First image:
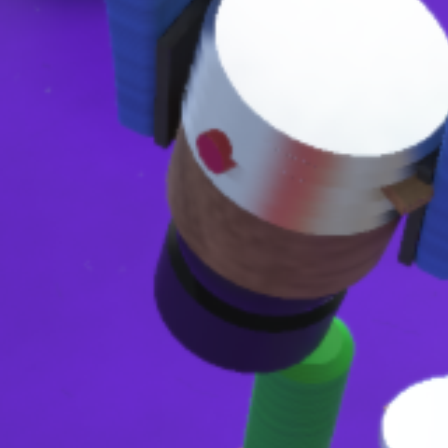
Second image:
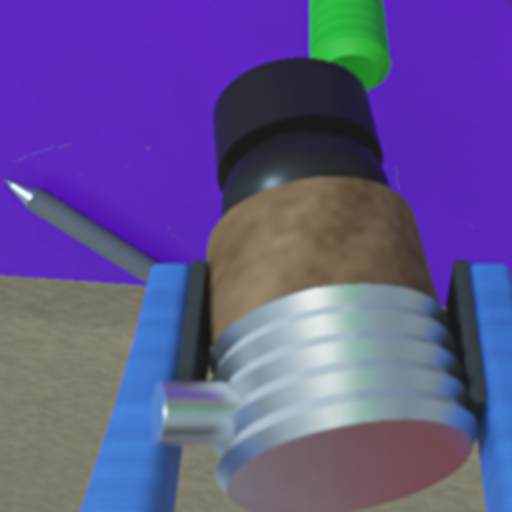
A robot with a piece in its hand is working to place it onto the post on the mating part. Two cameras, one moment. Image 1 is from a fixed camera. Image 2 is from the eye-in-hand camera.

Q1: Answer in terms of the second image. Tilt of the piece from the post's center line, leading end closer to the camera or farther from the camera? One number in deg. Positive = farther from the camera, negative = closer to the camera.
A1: -1

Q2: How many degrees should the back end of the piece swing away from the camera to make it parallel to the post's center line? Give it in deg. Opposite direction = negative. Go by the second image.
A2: -1

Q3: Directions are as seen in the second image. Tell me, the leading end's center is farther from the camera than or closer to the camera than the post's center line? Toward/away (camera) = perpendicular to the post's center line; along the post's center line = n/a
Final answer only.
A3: Farther

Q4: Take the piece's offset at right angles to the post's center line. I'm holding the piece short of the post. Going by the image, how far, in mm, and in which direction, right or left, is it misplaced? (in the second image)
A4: 9.9 mm, left

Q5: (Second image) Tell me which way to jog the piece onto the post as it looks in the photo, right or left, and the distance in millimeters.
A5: Right, 9.9 millimeters

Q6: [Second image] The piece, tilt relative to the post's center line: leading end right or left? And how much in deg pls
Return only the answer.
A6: Left, 7°
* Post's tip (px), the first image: [309, 337]
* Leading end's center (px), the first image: [244, 296]
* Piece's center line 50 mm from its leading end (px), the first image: [327, 82]
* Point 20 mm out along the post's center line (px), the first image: [327, 256]
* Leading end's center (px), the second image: [291, 111]
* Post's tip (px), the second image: [350, 75]
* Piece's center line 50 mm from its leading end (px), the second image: [343, 422]
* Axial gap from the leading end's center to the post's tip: 5.6 mm
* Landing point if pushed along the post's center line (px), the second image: [291, 86]
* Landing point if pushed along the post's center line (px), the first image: [241, 318]

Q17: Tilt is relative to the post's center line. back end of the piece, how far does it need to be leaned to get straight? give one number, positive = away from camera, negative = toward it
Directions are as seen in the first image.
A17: +3°

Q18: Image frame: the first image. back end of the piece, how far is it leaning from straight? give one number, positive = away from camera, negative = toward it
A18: -3°

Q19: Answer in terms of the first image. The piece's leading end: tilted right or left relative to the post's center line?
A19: Left

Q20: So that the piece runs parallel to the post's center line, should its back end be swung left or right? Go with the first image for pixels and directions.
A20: Left

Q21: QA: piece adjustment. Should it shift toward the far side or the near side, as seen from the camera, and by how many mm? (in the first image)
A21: Near side, 0.9 mm
